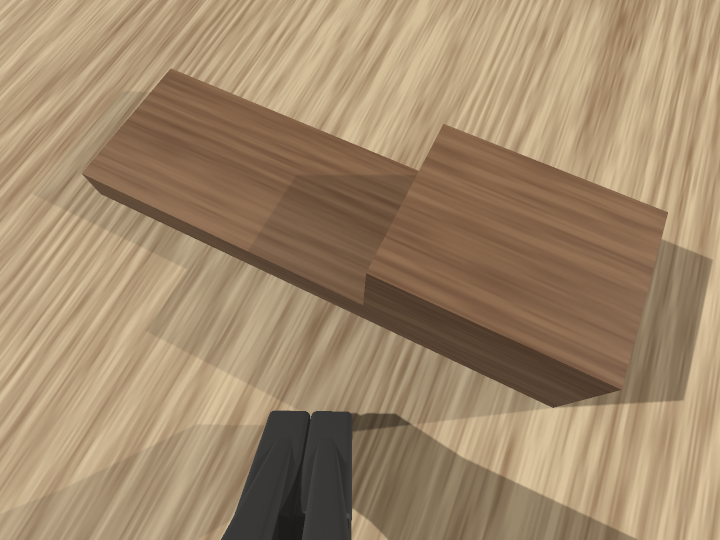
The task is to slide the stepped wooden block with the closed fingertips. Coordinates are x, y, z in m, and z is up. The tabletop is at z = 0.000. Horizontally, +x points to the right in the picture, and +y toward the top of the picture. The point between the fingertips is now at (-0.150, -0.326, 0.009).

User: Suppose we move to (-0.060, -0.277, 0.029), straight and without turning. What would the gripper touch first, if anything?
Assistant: The stepped wooden block

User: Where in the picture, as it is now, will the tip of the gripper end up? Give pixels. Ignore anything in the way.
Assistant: (656, 237)

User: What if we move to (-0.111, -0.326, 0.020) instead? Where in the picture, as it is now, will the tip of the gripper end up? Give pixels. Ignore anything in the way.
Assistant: (470, 436)

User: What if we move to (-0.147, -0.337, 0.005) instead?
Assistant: (324, 483)

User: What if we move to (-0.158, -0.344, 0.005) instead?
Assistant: (278, 515)

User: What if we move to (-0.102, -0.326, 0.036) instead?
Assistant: (529, 432)
